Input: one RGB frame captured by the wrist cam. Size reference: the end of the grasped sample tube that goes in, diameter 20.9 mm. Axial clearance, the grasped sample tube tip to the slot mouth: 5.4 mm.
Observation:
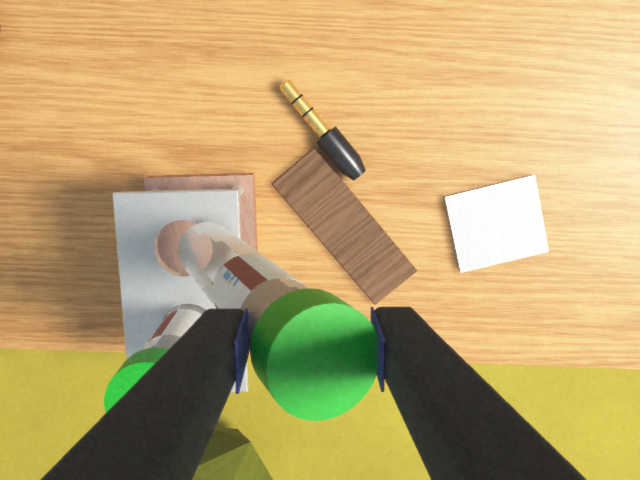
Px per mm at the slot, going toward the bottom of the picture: 2.6
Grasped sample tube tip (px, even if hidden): [206, 249]
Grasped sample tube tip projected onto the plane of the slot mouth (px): [208, 246]
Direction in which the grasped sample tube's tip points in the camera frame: [-0.37, -0.18, 0.91]
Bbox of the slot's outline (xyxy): [154, 220, 212, 276]
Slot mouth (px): [183, 248]

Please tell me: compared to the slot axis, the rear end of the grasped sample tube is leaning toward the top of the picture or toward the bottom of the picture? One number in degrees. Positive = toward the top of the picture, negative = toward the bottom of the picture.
-1

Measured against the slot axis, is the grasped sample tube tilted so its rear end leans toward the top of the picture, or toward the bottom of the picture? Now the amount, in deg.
1 degree down
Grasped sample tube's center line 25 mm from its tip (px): [221, 264]
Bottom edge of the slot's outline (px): [184, 276]
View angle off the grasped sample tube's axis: 16 degrees
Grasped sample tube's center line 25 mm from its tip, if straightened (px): [194, 264]

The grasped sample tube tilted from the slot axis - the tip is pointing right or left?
Left

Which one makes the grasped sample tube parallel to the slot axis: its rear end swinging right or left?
Left
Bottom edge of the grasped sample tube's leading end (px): [206, 274]

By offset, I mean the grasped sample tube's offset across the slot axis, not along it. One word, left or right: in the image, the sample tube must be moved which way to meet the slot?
left
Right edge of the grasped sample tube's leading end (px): [230, 247]
